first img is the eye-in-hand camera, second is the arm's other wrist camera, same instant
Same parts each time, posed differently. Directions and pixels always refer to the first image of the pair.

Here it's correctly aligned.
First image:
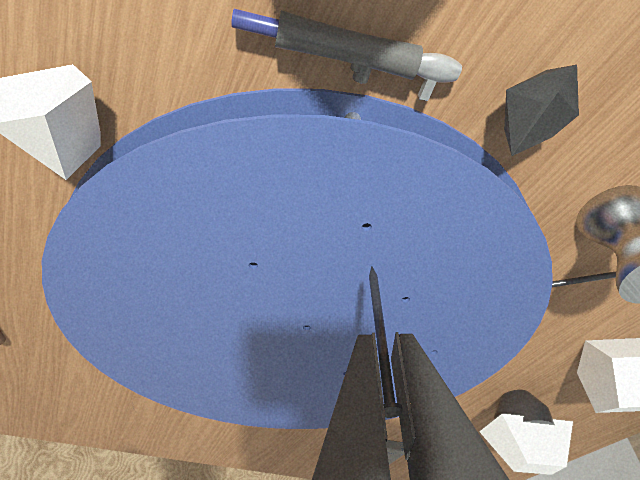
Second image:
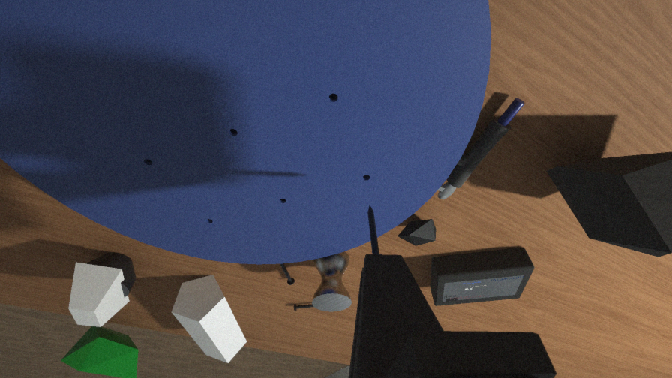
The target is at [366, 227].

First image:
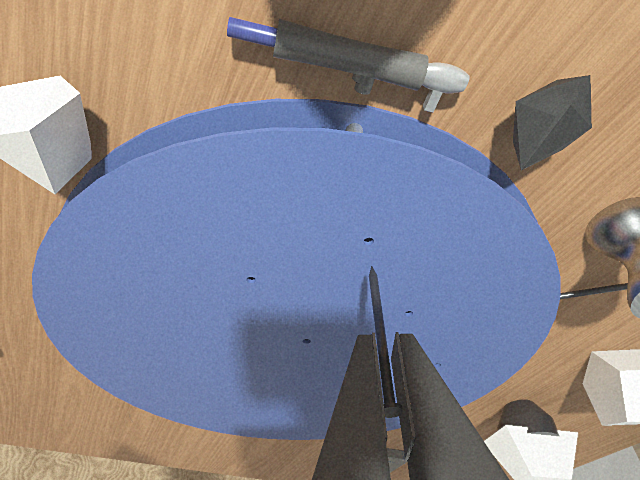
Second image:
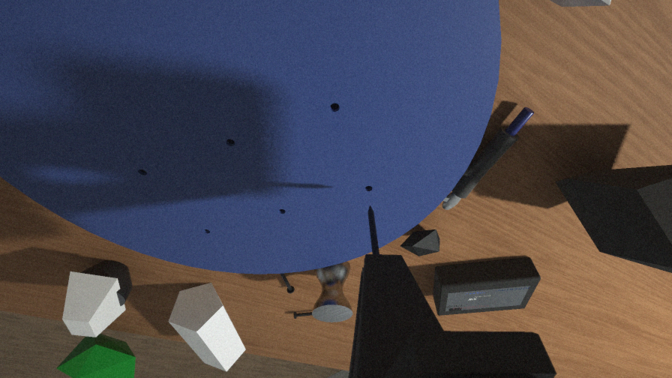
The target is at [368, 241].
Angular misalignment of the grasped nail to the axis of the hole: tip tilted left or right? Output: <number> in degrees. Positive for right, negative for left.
0
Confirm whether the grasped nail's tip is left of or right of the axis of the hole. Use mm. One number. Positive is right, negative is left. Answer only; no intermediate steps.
0
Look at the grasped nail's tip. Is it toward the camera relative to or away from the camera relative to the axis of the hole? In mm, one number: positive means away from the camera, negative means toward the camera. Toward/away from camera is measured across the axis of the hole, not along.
0
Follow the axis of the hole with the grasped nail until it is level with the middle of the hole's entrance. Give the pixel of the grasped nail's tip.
[368, 242]

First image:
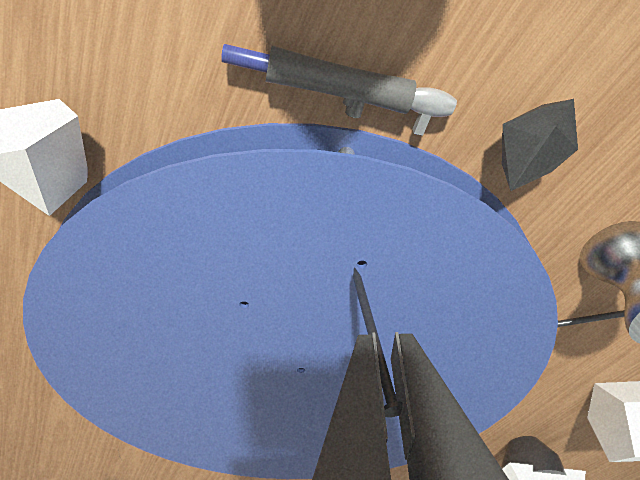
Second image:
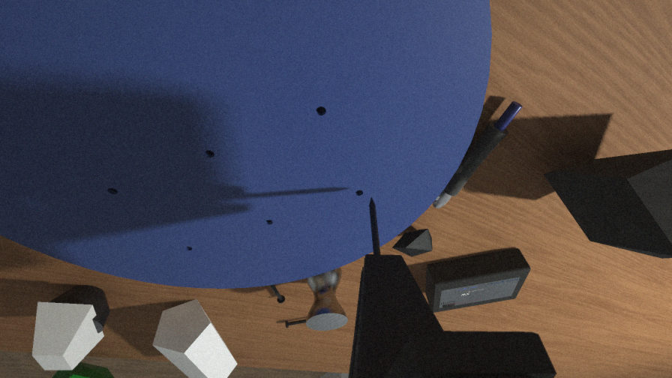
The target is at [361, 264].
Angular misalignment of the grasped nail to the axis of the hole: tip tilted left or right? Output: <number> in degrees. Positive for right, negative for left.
-7
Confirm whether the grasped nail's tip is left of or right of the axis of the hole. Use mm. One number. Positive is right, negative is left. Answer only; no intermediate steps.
-2
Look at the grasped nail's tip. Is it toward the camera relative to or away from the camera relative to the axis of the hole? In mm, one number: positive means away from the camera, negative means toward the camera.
-4
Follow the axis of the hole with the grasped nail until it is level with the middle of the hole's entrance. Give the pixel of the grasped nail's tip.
[353, 255]

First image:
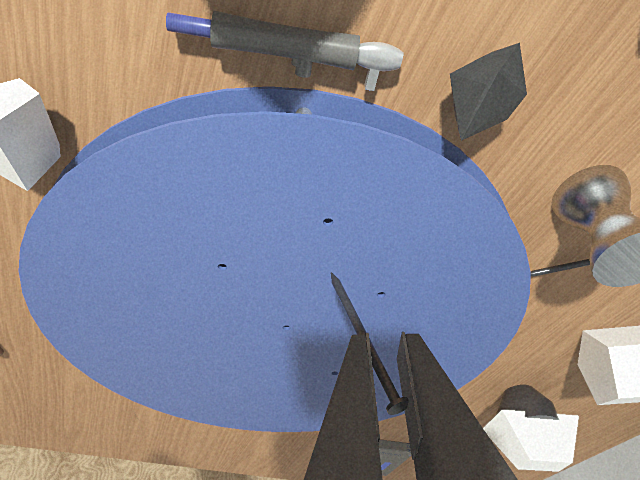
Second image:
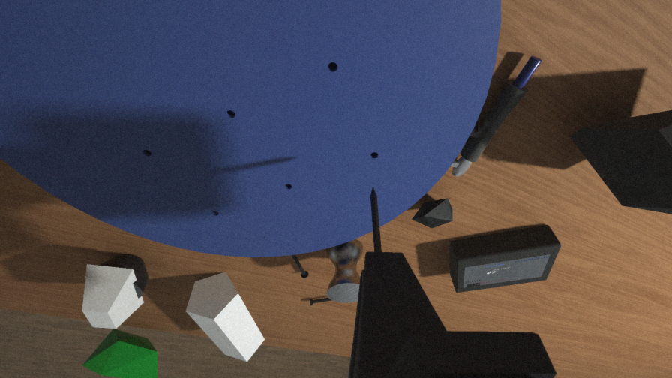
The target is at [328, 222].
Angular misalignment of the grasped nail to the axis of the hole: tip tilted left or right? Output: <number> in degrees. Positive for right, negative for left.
-19
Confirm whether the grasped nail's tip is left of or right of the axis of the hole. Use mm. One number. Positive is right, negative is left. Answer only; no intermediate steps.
0
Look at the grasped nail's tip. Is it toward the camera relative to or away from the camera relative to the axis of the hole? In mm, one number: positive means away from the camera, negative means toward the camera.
3
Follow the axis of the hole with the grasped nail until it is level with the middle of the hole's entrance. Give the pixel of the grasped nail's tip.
[329, 228]

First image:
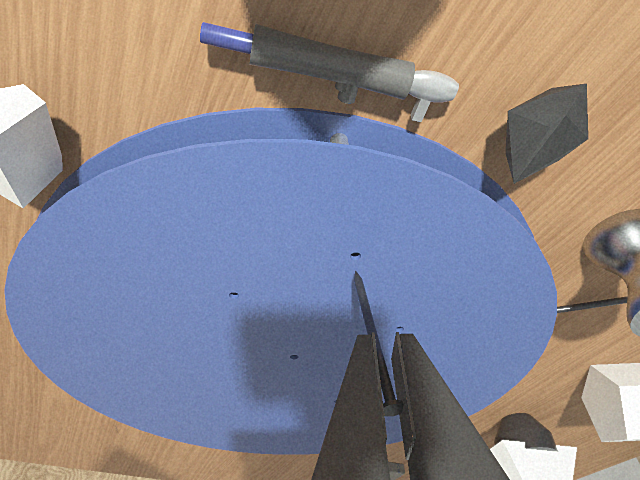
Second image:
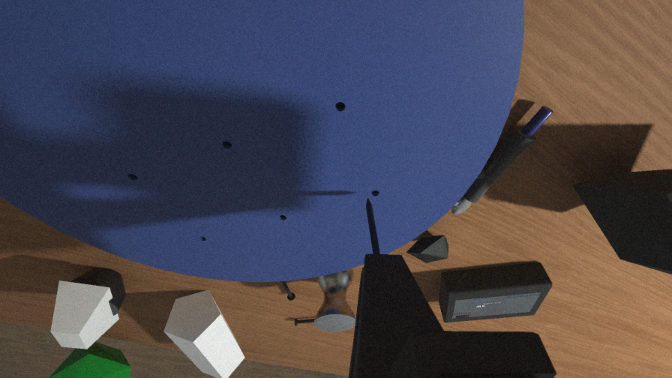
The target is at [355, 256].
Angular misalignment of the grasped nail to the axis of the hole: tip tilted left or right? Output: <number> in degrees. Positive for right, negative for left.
-7
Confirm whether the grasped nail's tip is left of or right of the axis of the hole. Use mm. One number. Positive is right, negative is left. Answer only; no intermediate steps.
0
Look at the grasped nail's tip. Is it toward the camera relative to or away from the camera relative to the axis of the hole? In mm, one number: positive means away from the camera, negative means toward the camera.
3
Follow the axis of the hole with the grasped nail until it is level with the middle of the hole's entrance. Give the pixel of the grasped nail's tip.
[354, 263]

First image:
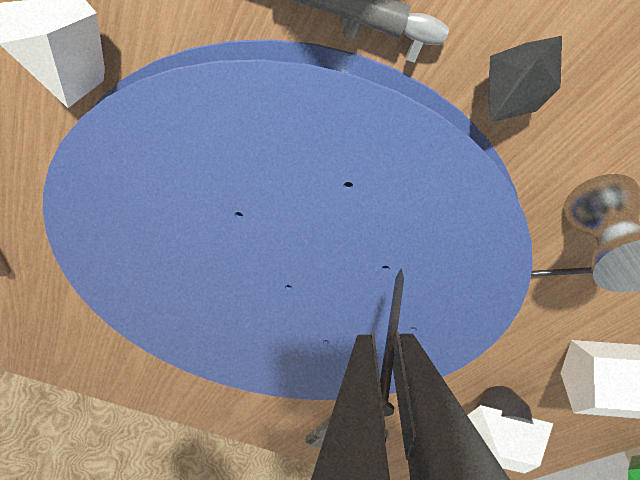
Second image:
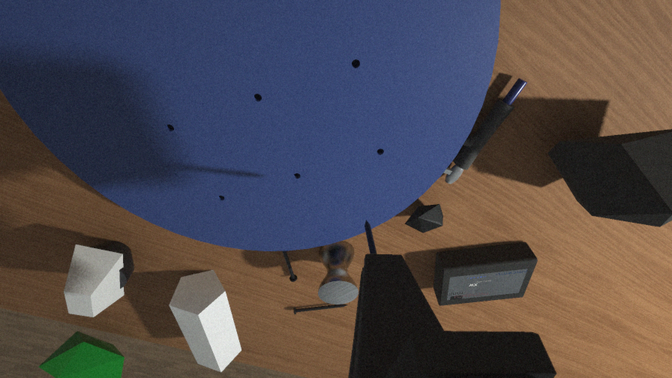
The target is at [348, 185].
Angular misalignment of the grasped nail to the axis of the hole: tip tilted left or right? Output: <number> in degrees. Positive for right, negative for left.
8
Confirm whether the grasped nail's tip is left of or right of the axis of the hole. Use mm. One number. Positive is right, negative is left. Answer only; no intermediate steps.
17
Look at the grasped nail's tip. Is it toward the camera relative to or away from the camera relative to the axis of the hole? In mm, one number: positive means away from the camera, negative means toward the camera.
9
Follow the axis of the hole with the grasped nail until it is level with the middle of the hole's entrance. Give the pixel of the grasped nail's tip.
[398, 206]
